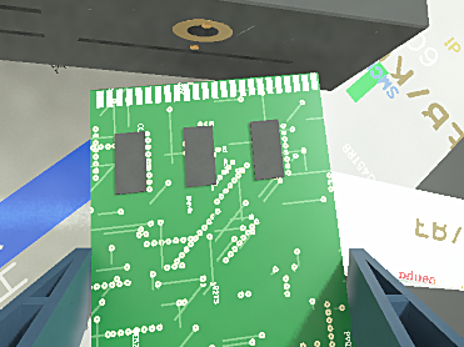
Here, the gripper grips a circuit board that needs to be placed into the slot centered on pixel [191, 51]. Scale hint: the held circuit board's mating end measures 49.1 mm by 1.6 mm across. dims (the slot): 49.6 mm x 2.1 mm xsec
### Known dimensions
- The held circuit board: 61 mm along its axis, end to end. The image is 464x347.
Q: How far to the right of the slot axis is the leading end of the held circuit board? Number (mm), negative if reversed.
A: 3.9

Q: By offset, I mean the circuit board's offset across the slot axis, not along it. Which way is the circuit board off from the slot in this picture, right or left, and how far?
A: Right, 3.9 mm

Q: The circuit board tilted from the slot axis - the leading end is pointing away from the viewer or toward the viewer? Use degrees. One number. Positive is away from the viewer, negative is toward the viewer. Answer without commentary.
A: -1

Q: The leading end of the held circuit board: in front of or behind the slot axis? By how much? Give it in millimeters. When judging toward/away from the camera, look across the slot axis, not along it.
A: 5.7 mm in front

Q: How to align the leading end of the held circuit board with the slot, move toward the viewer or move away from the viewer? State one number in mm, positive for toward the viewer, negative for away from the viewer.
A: -5.7

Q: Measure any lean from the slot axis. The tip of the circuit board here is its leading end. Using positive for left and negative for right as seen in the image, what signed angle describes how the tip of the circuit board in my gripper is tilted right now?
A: 7°

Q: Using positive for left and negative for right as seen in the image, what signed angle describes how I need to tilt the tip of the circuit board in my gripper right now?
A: -7°

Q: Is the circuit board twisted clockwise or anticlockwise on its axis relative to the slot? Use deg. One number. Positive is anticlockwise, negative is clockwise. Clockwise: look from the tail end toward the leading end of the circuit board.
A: 13

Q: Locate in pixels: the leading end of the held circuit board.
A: [207, 81]

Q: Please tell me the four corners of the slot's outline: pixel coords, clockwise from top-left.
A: [78, 37], [293, 61], [290, 63], [78, 41]

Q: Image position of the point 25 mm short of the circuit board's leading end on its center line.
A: [215, 198]

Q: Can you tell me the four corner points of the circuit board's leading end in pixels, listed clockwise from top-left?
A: [92, 89], [315, 72], [314, 74], [94, 91]

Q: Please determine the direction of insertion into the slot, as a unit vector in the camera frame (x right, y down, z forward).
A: [0.00, -0.94, 0.34]

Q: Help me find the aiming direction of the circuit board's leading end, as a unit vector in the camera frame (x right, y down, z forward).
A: [-0.11, -0.94, 0.31]

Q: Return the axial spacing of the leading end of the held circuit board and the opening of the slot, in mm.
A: 8.8

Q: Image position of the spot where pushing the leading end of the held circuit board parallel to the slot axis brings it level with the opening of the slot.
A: [209, 44]

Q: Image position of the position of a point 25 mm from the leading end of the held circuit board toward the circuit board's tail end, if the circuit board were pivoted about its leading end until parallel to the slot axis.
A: [201, 199]
